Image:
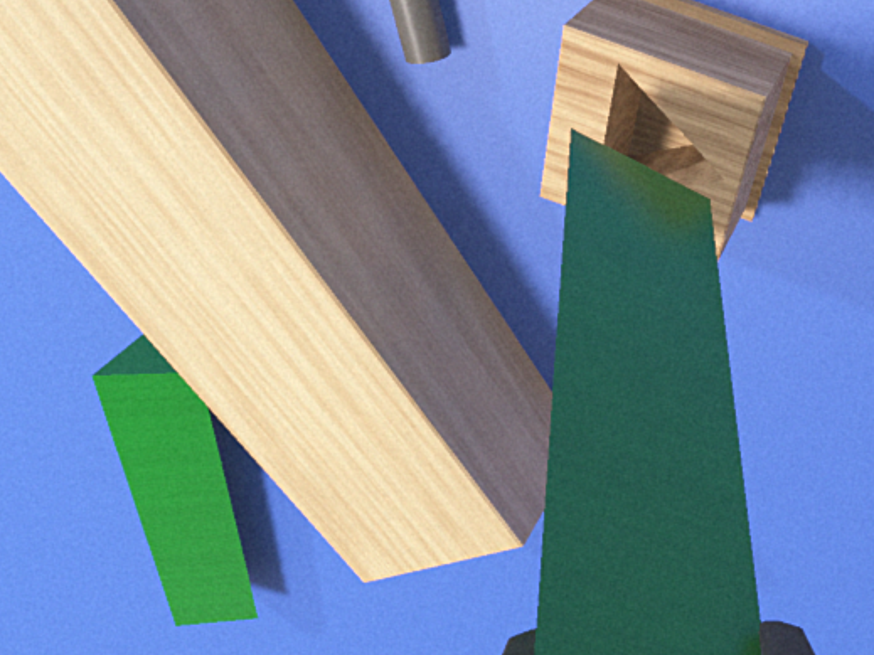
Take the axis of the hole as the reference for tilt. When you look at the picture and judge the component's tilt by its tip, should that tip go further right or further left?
The tip should go further right.
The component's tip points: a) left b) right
a
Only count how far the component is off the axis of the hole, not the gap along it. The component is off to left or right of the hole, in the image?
Right
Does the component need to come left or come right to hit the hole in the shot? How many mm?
Left, 1.0 mm
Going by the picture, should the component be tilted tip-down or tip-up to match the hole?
tip-down
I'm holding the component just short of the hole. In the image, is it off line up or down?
down
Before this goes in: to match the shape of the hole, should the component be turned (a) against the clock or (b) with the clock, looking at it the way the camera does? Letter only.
b
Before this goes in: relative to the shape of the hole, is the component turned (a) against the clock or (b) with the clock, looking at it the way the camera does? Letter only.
a
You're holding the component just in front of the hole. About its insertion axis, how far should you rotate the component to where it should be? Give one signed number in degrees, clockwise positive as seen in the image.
+13°
